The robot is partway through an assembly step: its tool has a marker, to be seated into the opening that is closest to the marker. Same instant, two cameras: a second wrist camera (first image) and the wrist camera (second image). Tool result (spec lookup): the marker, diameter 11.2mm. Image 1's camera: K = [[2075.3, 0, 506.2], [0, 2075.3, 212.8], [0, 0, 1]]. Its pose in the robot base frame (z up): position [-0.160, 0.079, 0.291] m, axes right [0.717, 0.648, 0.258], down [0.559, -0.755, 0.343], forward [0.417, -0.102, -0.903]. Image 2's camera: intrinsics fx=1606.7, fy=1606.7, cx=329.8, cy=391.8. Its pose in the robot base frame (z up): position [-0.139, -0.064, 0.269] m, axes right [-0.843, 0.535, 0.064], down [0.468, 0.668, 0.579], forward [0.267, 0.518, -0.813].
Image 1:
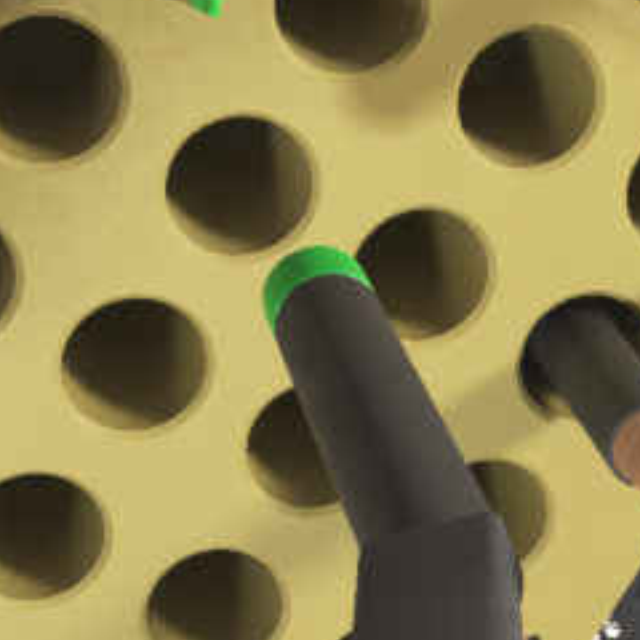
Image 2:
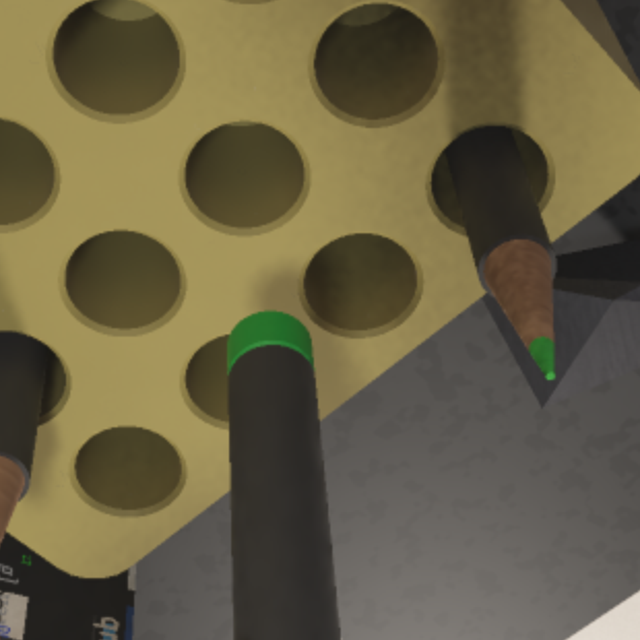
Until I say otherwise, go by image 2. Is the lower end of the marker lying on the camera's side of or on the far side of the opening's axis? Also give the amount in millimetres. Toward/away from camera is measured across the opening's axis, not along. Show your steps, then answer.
Image 2: leading end at [269, 342], opening at [244, 178]
Image 1: leading end at [313, 291], opening at [240, 189]
Let g be the gap along the axis, d the offset away from image 2's camera, and s the offset to the right in image 2
s ≈ 2.2 mm
In image 2 it looks 21.6 mm out along the axis: 0.47 g + 0.88 d - 0.01 s = 21.6
In image 1 it looks 2.8 mm across the axis (right is positive): 1.0 d + 0.04 s = 2.8
Solving: g = 40.9 mm, d = 2.7 mm
So: far side, 2.7 mm
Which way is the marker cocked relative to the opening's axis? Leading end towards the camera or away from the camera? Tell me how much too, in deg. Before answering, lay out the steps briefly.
If it were straight, the marker would be seen about 34° from end-on
It's seen about 34° from end-on
Its rear end leans 34 - 34 = 0°
So: 0°
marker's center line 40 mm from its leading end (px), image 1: [393, 463]
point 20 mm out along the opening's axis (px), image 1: [265, 247]
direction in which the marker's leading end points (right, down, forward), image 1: [-0.26, -0.34, 0.90]
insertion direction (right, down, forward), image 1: [-0.26, -0.34, 0.90]
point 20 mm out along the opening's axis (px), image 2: [247, 244]
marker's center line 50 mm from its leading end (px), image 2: [285, 600]
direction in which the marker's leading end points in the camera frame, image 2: [-0.06, -0.58, 0.81]
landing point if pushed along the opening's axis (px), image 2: [260, 193]
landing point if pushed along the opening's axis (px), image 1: [255, 165]
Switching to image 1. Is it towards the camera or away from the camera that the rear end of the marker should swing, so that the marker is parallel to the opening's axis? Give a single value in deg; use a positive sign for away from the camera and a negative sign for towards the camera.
0
